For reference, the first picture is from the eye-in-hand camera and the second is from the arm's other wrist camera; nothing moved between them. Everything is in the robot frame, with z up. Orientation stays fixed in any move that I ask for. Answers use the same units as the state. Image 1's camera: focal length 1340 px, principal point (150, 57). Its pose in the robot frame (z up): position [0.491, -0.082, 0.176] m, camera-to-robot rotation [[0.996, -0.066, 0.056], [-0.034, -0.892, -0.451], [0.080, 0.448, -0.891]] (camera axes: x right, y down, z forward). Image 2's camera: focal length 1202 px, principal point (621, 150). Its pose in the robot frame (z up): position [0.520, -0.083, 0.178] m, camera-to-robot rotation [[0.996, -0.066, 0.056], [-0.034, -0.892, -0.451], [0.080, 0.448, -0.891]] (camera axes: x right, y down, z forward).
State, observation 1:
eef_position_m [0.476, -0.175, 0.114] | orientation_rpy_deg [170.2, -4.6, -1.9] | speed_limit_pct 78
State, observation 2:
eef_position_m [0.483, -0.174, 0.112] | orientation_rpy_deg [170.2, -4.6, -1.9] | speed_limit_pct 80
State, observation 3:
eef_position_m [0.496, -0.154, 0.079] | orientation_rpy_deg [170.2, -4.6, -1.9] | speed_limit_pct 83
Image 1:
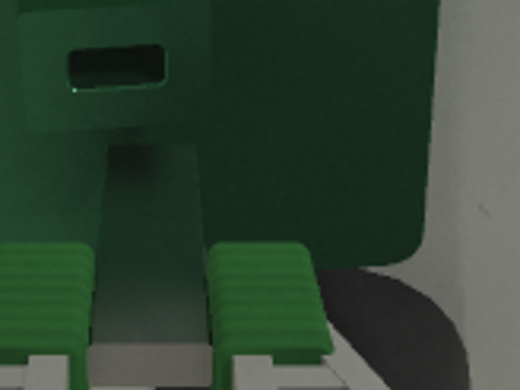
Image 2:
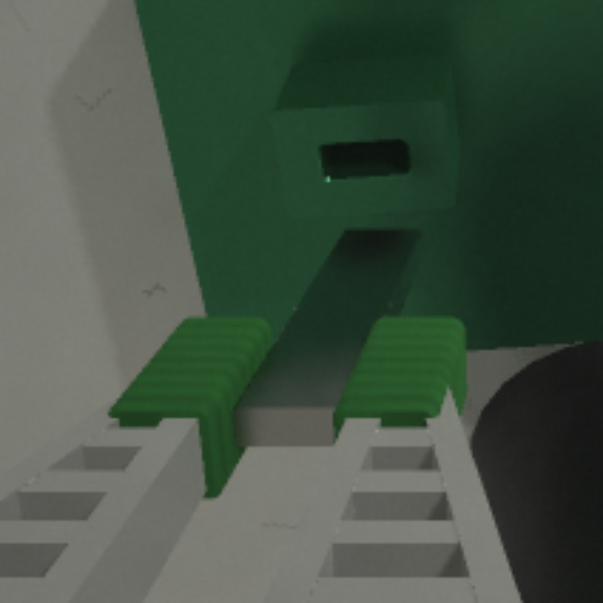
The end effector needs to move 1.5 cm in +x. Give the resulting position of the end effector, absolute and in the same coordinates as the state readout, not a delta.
[0.511, -0.154, 0.079]
